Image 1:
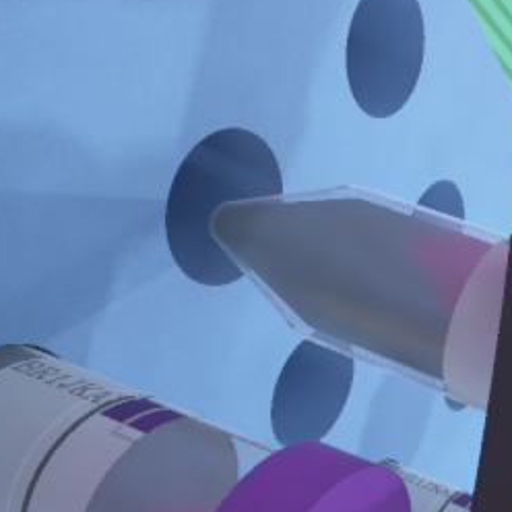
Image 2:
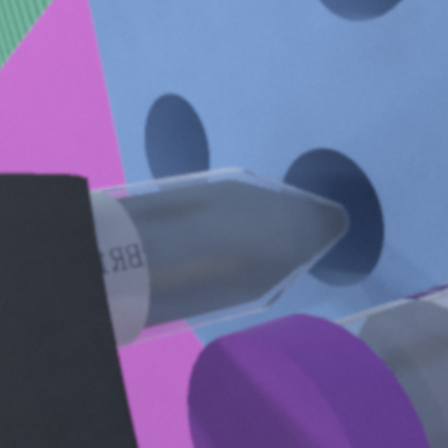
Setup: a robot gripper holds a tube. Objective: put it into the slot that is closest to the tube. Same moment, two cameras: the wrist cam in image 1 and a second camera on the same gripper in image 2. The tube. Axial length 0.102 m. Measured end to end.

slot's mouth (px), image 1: (228, 208)
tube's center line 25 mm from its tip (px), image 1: (346, 267)
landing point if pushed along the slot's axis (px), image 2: (337, 219)
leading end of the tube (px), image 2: (336, 220)

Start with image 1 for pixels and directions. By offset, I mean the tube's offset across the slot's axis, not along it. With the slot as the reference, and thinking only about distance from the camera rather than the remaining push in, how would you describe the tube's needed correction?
Further from the camera
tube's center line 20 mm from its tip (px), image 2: (252, 237)

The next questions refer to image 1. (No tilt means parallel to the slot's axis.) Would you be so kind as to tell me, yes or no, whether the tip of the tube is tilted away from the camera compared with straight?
No
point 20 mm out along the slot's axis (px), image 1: (325, 236)
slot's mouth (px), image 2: (328, 218)

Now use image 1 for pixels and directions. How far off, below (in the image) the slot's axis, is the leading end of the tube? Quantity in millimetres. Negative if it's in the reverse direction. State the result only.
+2.3
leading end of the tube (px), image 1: (222, 220)
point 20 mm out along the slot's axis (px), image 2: (243, 241)
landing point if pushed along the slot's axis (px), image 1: (220, 220)

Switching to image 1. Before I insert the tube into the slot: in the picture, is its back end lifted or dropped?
Dropped

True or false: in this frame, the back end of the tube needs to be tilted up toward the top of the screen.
True

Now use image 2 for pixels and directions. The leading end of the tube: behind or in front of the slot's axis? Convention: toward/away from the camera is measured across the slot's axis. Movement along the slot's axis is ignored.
in front

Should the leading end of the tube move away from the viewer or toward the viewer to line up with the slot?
away
